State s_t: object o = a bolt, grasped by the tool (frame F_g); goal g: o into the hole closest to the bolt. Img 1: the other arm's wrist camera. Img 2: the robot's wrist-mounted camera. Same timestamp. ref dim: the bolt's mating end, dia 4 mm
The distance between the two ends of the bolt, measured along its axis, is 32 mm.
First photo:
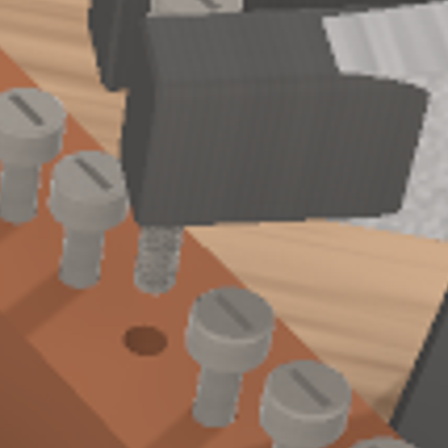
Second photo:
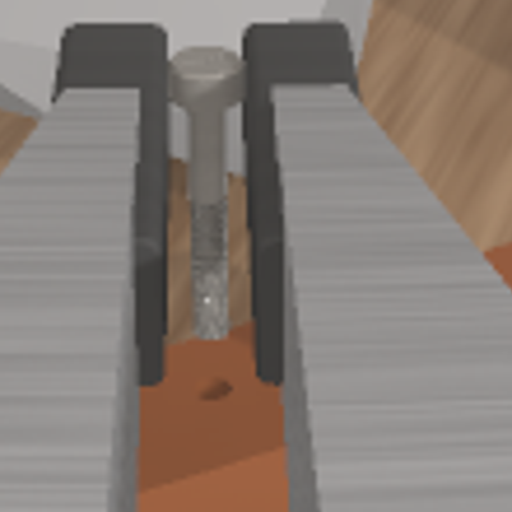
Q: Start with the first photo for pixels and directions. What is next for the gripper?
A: It's lined up and straight, so push it straight in.
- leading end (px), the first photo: (154, 281)
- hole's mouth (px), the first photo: (145, 340)
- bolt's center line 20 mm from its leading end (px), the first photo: (180, 109)
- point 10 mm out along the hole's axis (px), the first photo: (158, 261)
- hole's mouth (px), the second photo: (211, 388)
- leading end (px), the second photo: (211, 331)
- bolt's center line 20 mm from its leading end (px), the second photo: (207, 168)
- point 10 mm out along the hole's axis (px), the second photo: (210, 312)
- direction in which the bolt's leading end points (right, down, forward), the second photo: [0.00, 0.95, 0.30]
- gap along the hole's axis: 8 mm
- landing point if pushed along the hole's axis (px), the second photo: (212, 388)
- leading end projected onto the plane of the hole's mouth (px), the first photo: (144, 340)
